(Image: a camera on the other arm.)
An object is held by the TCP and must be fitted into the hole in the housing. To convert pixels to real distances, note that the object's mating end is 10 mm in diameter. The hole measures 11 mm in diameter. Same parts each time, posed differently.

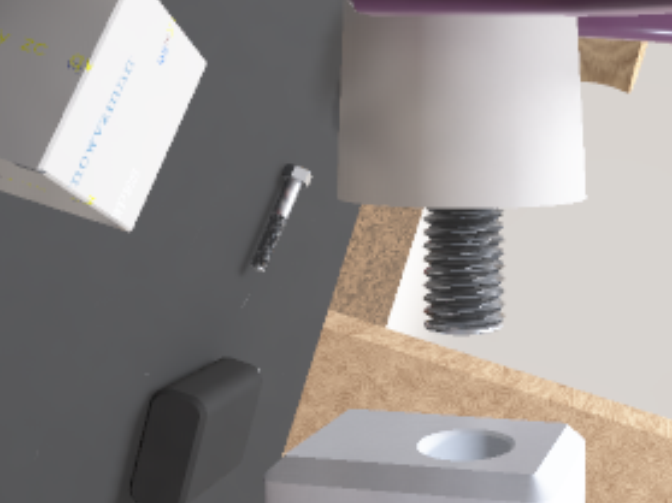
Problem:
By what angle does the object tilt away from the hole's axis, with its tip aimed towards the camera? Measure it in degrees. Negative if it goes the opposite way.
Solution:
0
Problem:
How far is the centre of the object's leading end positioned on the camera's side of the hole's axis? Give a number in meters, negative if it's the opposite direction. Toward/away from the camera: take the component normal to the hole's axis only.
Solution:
0.000
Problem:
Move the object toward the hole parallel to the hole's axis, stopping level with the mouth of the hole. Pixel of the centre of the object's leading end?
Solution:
[464, 444]

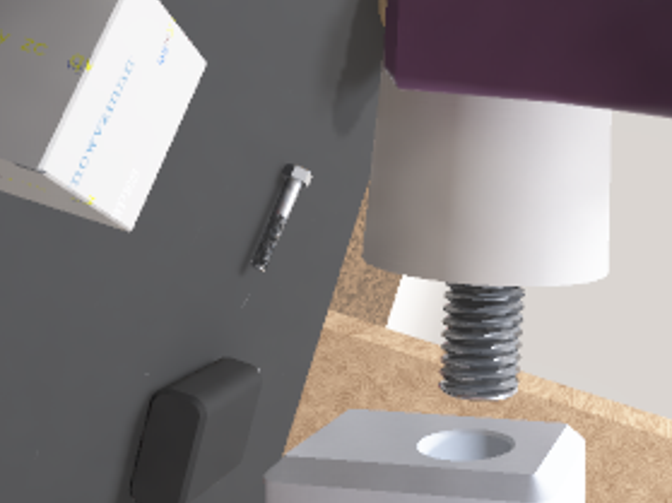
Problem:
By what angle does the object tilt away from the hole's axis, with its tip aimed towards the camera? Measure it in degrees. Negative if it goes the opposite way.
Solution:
-1
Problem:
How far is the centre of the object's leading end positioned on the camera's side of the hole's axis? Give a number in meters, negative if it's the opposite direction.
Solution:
0.000
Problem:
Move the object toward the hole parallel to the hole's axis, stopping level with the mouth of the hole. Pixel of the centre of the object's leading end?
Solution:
[478, 444]

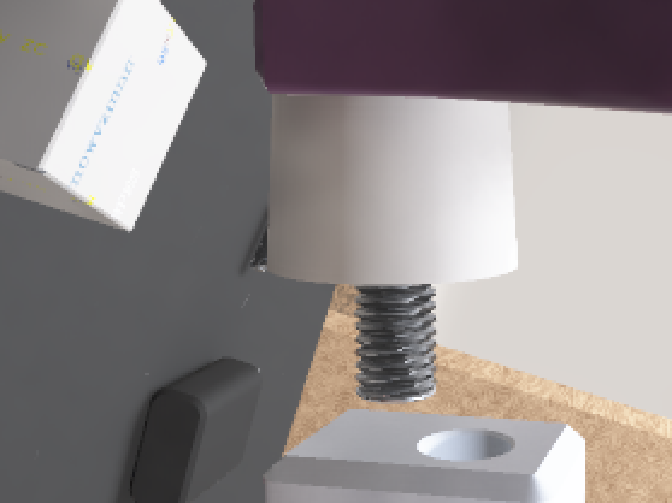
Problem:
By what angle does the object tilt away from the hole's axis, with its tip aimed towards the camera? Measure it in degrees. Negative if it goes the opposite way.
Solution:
0
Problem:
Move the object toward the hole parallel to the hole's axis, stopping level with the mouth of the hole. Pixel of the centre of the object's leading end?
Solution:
[397, 444]

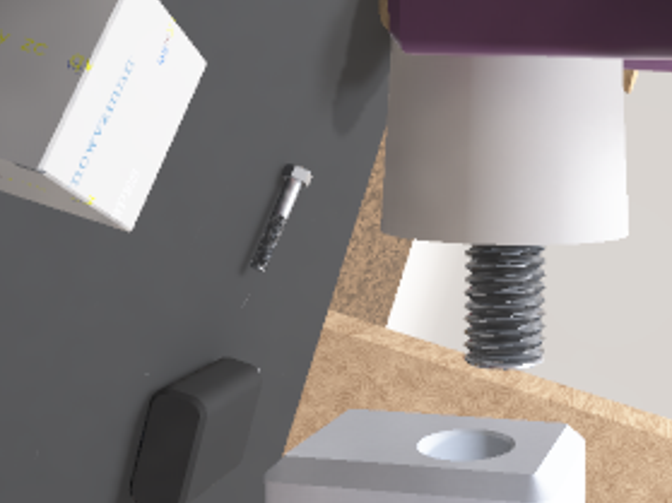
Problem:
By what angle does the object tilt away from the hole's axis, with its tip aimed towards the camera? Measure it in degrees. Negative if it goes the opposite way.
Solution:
1
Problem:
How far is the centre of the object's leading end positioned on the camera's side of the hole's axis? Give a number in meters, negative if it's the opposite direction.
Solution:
0.001
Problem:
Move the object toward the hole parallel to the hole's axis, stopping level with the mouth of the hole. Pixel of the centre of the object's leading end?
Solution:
[503, 446]

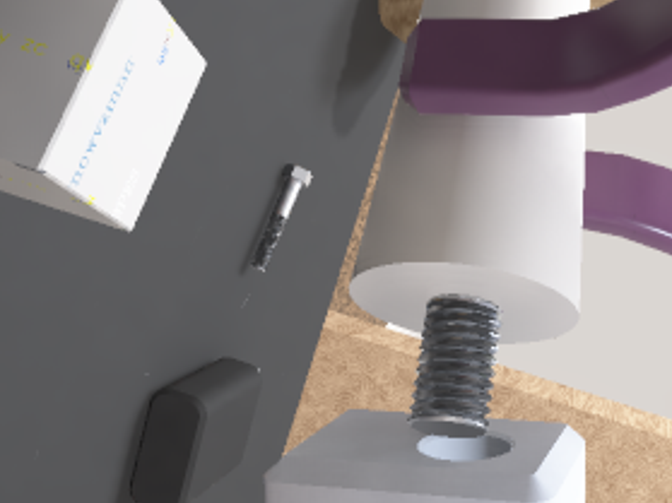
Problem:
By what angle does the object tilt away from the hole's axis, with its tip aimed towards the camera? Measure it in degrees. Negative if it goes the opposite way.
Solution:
31
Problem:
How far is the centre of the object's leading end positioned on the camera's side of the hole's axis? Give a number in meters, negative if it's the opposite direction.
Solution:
0.002
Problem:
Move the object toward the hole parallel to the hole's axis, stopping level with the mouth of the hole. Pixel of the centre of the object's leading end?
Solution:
[447, 449]

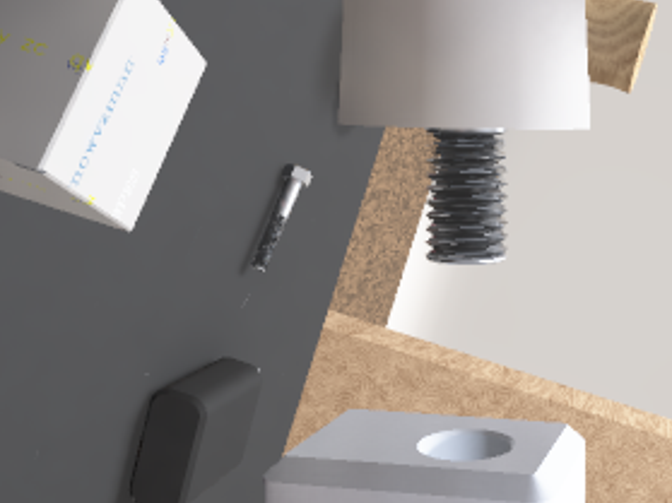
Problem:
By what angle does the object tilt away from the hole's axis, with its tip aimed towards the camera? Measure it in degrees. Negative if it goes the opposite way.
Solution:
0
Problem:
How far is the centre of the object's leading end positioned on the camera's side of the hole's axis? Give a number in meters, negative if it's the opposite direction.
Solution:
0.000
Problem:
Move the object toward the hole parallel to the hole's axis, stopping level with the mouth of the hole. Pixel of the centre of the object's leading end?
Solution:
[466, 444]

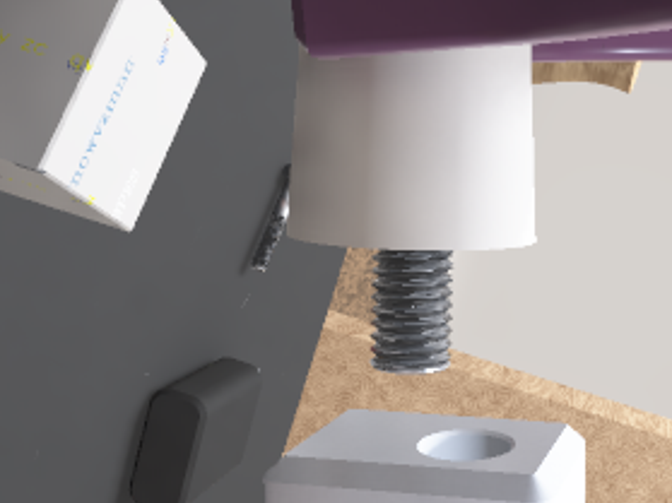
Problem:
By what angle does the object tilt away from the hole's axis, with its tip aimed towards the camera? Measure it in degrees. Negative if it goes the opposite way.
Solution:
1
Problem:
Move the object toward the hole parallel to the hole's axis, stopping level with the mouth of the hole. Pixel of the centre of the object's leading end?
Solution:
[411, 443]

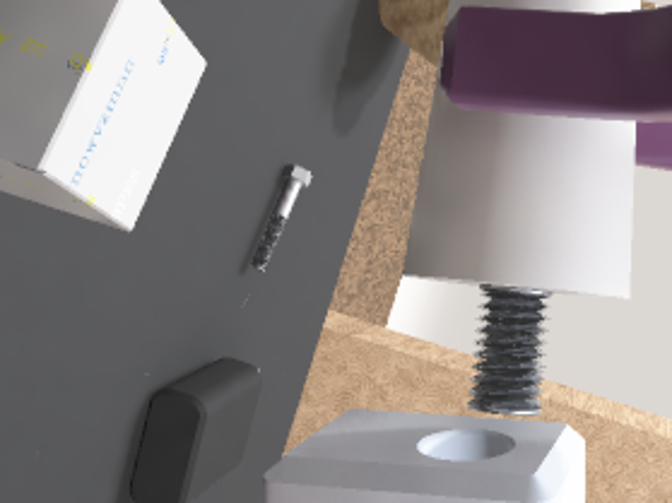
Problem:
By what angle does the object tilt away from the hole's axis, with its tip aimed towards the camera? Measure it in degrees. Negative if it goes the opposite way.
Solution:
11
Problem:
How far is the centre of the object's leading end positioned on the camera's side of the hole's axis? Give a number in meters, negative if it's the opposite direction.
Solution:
-0.005
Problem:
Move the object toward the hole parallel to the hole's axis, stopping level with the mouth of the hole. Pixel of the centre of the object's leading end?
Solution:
[503, 432]
